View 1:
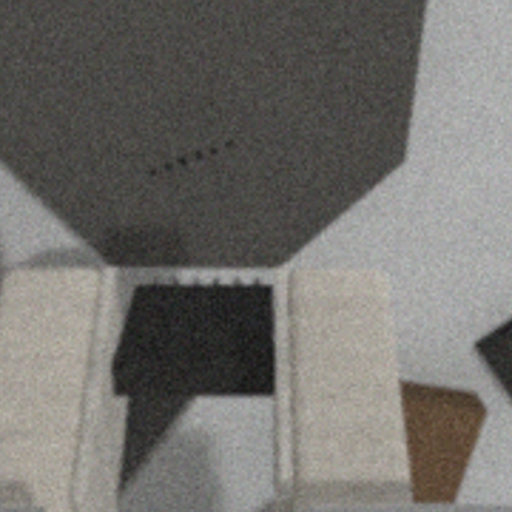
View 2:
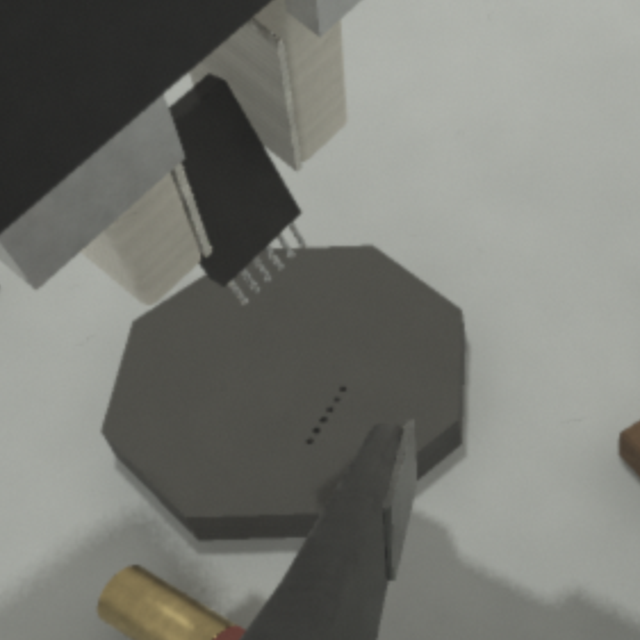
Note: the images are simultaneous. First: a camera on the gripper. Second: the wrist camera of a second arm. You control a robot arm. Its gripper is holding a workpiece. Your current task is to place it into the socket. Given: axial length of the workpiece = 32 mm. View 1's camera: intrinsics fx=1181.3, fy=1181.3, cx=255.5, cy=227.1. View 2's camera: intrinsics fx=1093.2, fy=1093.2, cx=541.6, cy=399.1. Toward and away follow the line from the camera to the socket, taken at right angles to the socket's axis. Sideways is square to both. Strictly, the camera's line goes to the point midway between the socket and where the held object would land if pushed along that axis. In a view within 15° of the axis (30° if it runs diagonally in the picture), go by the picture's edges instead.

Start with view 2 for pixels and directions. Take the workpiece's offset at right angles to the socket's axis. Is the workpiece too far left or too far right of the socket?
left
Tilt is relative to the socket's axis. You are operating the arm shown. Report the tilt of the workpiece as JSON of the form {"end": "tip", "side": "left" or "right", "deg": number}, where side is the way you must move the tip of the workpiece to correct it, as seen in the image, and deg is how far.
{"end": "tip", "side": "left", "deg": 11.4}
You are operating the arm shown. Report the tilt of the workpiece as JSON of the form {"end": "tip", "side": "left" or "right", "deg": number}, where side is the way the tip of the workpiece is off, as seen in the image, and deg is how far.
{"end": "tip", "side": "right", "deg": 11.4}
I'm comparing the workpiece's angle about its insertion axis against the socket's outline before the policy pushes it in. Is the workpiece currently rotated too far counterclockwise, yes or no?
No.
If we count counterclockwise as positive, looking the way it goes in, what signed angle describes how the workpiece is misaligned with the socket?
-18.2°
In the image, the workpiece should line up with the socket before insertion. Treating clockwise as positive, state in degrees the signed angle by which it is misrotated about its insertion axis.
+18.2°
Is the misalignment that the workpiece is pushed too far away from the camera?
No
